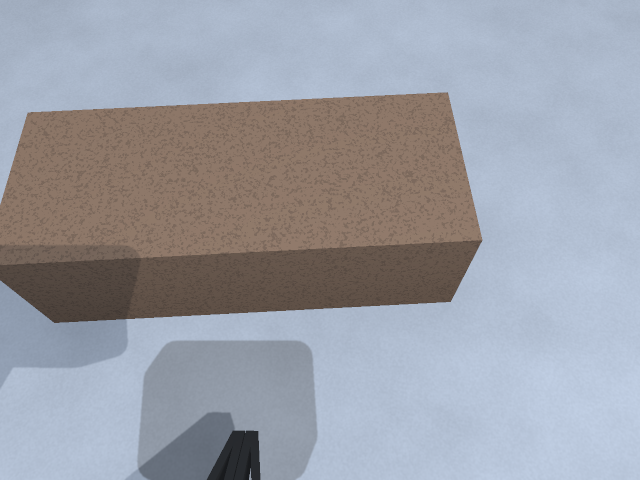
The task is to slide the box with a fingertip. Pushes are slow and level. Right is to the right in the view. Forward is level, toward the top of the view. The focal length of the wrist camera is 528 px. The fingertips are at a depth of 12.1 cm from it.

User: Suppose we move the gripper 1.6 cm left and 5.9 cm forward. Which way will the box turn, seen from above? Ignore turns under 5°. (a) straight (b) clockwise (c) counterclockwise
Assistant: b

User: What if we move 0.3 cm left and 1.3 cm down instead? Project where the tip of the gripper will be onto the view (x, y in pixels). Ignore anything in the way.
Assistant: [242, 447]

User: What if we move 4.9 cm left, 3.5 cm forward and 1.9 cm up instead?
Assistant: [34, 264]

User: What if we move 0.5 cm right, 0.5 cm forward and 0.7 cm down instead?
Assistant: [270, 421]
